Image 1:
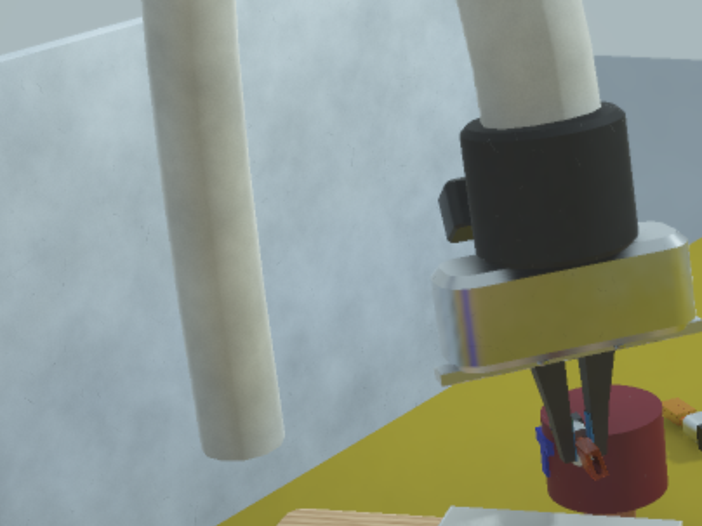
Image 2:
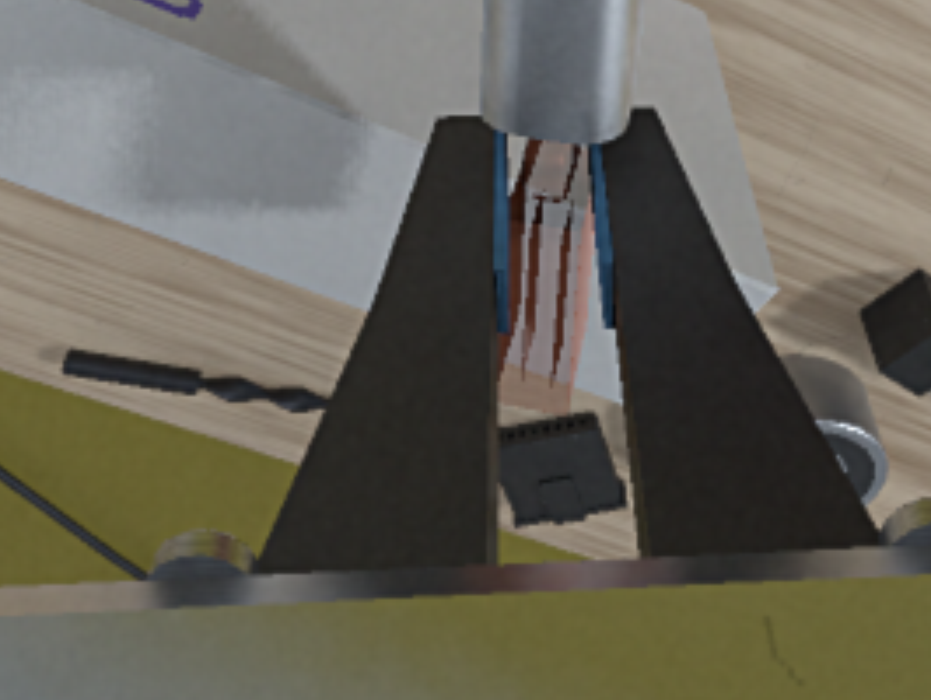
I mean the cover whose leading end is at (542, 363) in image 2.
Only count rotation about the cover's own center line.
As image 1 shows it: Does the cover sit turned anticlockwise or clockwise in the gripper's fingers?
anticlockwise
